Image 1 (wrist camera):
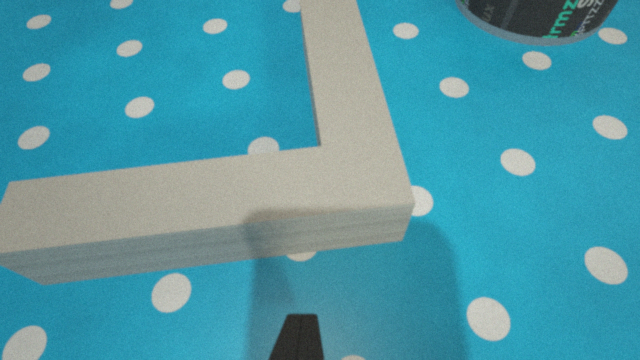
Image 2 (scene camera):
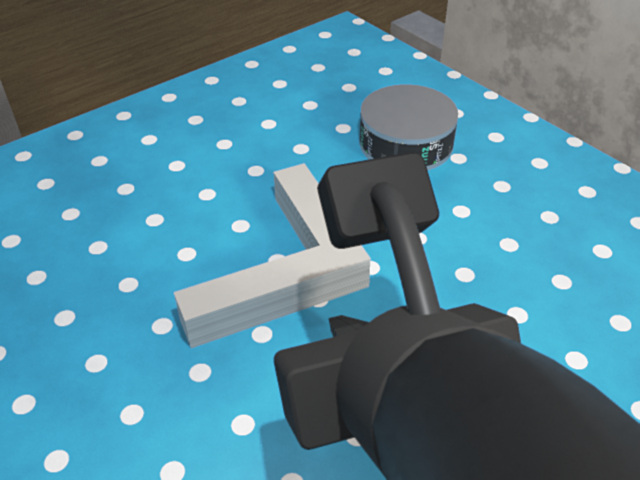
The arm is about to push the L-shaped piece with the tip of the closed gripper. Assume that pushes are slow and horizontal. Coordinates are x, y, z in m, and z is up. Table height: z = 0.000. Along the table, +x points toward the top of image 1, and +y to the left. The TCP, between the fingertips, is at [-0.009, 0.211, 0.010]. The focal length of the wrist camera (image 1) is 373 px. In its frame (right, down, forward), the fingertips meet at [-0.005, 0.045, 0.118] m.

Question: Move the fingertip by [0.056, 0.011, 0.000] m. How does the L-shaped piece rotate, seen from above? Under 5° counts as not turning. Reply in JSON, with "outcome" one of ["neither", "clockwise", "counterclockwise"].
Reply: {"outcome": "neither"}

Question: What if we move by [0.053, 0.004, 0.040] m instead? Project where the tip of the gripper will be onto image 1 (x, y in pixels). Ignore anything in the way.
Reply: [283, 110]
